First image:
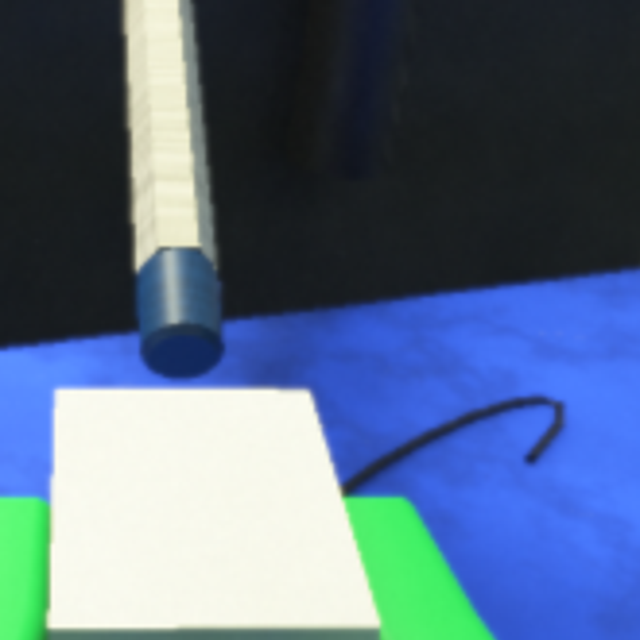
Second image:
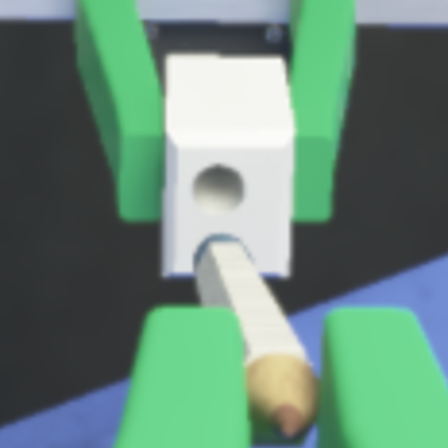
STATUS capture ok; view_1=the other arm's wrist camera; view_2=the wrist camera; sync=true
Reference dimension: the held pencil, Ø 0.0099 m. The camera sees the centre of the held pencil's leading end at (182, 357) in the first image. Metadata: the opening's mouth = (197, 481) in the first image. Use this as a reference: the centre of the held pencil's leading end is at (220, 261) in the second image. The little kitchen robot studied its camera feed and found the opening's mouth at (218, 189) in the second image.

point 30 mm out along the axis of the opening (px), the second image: (222, 267)
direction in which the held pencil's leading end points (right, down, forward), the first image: [0.05, 0.63, -0.78]
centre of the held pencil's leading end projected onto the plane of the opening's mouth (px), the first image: (200, 481)
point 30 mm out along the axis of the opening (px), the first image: (179, 350)
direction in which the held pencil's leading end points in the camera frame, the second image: [-0.09, 0.13, 0.99]
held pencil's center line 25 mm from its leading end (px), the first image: (172, 211)
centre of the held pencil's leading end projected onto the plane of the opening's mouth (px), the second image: (217, 189)
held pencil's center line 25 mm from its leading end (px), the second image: (227, 277)

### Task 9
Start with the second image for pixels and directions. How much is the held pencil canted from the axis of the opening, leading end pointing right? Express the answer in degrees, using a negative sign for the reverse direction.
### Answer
-2.1

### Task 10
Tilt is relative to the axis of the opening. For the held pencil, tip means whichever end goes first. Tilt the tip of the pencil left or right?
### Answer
Right

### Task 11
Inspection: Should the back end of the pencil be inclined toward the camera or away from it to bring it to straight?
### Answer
The back end should be inclined 22.5° away from the camera.

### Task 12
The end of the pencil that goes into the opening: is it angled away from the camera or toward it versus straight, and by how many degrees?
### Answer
Away from the camera, 22.5°
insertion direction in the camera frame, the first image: [0.06, 0.28, -0.96]
